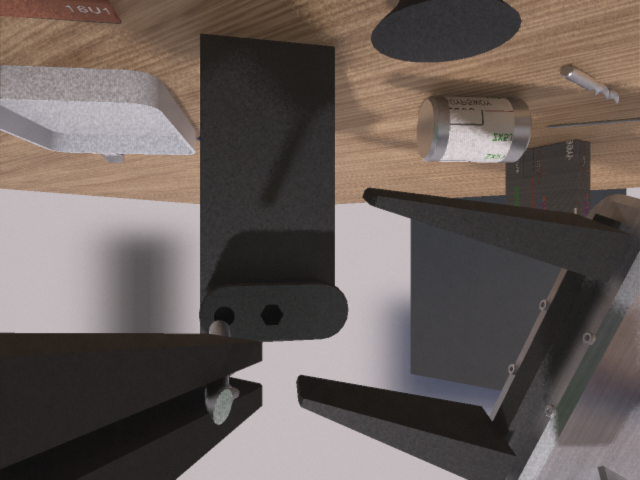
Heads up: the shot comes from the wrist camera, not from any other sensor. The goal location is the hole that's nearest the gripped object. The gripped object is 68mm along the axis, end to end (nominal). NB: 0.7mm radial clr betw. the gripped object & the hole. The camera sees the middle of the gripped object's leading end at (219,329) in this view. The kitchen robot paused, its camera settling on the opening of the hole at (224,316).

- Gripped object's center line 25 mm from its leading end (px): (220,347)
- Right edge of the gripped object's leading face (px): (227,329)
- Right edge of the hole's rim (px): (234,316)
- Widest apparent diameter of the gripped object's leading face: 16 px
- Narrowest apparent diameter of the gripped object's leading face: 15 px
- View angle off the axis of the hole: 9.4 degrees
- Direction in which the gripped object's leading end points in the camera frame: [-0.22, 0.00, 0.97]
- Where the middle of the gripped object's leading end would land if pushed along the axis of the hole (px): (218,316)
